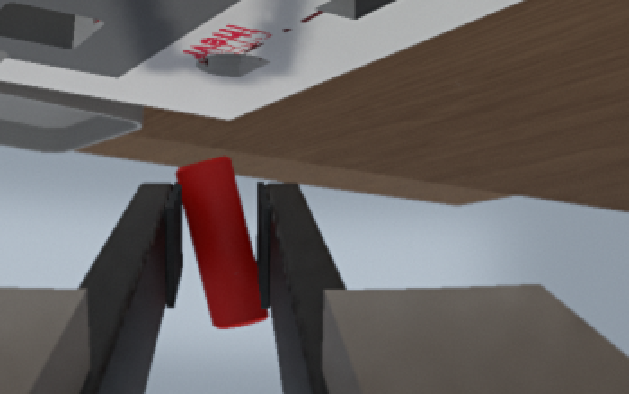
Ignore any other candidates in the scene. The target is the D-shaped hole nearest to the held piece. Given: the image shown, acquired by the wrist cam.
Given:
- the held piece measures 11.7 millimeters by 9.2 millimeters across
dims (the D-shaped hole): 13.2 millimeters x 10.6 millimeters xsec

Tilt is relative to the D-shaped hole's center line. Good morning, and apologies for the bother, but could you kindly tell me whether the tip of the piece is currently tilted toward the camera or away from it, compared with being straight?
Toward
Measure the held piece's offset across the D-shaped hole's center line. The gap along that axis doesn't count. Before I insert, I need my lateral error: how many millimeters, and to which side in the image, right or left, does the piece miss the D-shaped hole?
3.5 mm, left
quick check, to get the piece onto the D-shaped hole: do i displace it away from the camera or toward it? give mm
away from the camera, 3.8 mm
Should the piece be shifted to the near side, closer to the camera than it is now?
No
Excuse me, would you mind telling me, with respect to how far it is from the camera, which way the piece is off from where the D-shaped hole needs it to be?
Too near the camera
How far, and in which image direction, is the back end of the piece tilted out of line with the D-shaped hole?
16° to the right
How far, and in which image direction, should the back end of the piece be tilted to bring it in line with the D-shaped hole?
16° to the left
